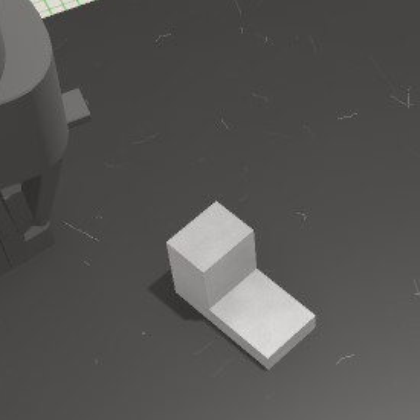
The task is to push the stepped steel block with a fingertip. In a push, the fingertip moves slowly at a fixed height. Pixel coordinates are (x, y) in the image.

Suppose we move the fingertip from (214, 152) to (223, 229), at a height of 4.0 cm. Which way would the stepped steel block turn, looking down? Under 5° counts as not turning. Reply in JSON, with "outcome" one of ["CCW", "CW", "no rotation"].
{"outcome": "no rotation"}
